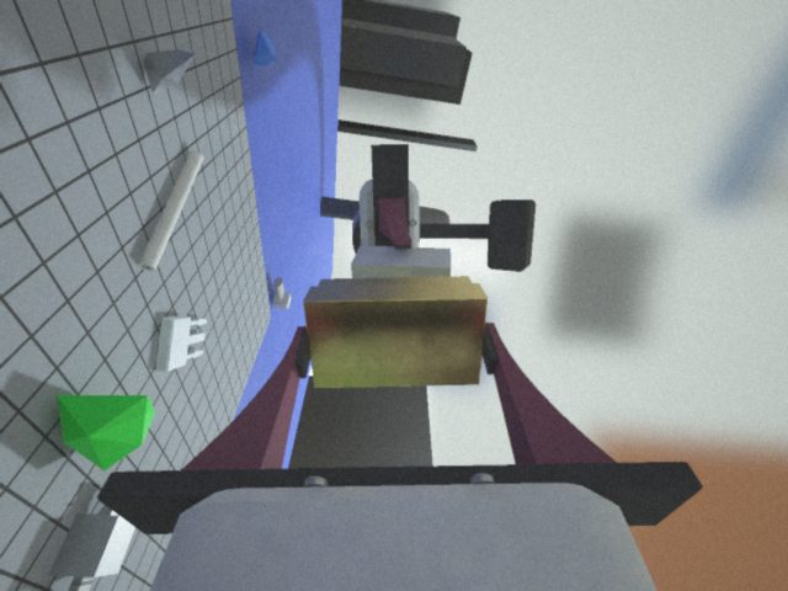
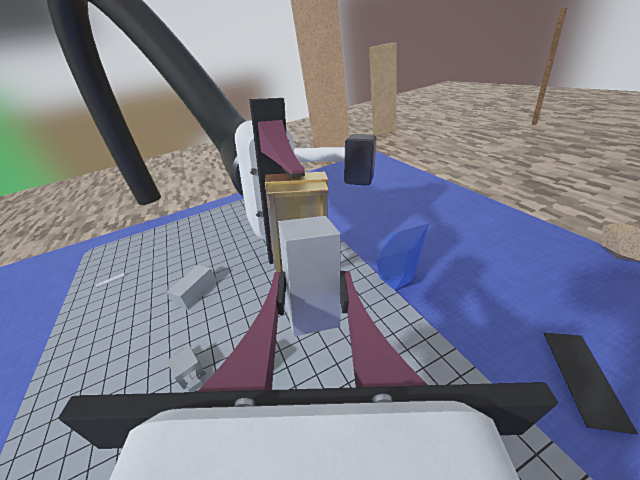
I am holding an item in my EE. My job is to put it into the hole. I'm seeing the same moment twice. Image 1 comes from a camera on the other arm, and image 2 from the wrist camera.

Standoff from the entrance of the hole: 28 mm
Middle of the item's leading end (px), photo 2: (304, 263)
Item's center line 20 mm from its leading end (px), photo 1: (404, 267)
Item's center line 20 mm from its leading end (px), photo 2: (314, 286)
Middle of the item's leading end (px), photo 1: (400, 286)
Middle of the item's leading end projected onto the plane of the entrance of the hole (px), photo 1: (401, 313)

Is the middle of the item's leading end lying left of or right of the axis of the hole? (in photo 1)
Right

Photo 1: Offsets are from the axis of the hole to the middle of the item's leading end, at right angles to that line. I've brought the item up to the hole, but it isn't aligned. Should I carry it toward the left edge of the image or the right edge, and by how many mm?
The left edge, 3 mm

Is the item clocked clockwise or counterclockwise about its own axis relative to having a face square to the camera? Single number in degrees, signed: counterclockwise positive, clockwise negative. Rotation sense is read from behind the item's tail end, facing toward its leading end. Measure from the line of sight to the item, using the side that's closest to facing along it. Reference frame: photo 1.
-12
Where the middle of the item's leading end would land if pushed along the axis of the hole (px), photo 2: (300, 233)
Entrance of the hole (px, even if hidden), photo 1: (395, 313)
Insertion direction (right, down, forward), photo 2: [-0.13, -0.52, 0.84]
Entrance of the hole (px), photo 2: (300, 237)

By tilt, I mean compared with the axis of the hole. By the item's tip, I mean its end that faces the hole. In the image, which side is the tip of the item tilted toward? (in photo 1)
Left
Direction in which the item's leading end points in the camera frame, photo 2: [-0.25, -0.39, 0.88]
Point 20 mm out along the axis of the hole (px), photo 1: (395, 293)

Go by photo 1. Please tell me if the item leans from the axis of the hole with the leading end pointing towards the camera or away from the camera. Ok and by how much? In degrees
Away, 7°

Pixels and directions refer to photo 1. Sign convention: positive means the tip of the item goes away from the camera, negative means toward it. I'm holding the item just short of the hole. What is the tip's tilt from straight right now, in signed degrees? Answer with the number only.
7
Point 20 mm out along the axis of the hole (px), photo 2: (303, 258)

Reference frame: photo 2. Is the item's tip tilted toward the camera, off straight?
No.

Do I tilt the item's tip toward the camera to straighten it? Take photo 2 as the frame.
Yes.
